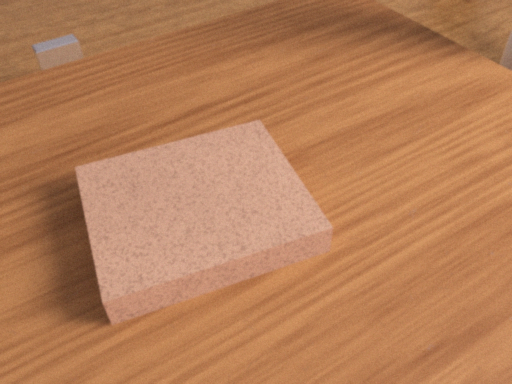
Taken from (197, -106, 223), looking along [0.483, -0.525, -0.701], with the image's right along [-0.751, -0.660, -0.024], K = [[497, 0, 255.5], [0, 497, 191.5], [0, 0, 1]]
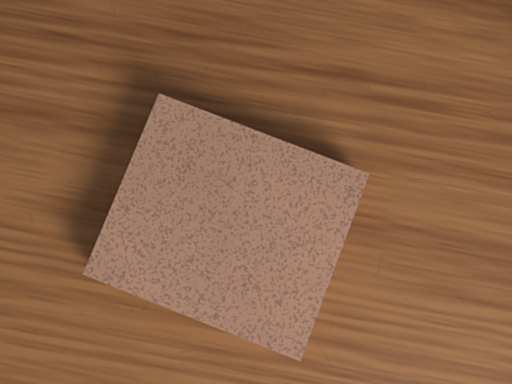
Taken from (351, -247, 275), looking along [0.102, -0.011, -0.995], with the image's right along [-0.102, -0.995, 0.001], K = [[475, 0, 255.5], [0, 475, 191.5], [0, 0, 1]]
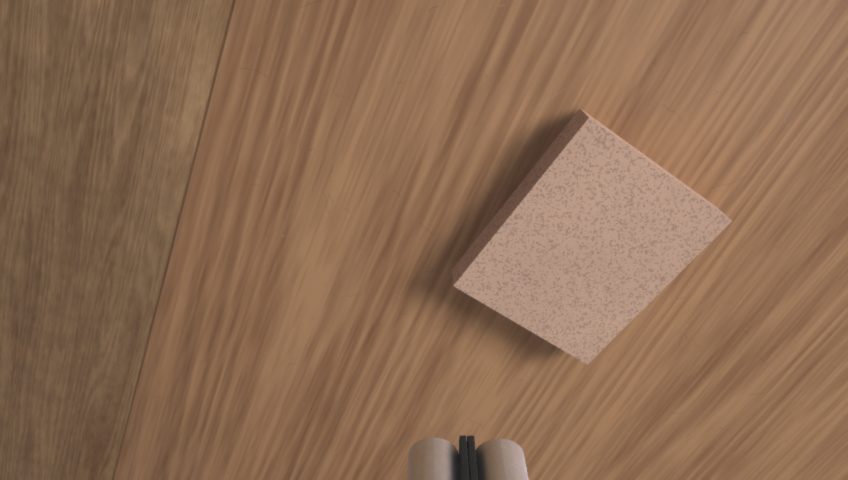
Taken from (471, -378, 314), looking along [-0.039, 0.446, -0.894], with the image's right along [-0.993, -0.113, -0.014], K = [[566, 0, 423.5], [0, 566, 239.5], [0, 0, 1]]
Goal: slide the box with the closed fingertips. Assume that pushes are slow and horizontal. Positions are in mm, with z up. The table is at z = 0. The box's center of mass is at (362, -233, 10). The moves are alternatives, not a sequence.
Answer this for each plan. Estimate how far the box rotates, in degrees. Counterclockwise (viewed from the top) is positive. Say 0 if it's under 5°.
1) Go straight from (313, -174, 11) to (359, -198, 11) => -22
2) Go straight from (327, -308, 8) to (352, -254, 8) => 0
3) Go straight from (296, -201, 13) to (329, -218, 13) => 0
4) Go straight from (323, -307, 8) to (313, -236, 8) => -30
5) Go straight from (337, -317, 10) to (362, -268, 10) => 12
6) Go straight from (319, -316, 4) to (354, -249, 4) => 0
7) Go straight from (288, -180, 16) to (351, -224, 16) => 0
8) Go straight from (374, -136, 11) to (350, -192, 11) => 16
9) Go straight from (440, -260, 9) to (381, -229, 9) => 13
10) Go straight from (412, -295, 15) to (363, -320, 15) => -15
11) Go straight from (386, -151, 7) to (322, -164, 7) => 21
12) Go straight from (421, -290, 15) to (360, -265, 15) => -26
